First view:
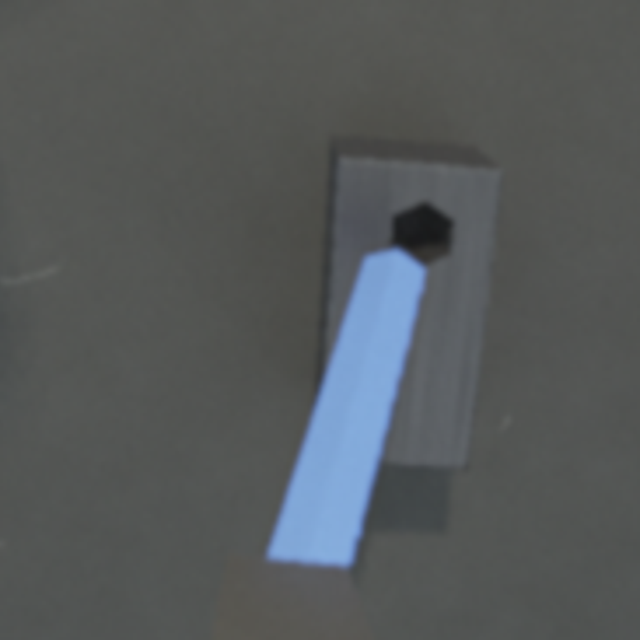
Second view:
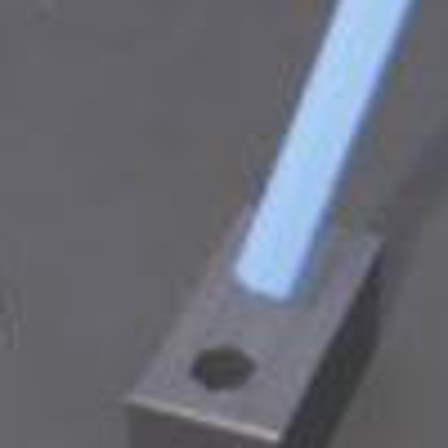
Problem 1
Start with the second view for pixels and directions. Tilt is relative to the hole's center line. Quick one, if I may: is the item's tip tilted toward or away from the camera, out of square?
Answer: Toward

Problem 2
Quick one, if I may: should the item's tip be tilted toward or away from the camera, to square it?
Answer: Away

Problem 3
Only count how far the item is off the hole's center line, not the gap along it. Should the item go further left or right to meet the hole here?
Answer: left

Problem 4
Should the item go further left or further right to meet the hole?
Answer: left

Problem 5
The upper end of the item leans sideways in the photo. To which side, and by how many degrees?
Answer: Right, 20°

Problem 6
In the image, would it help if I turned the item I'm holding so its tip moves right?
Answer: Yes

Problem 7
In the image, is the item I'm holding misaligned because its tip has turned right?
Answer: No
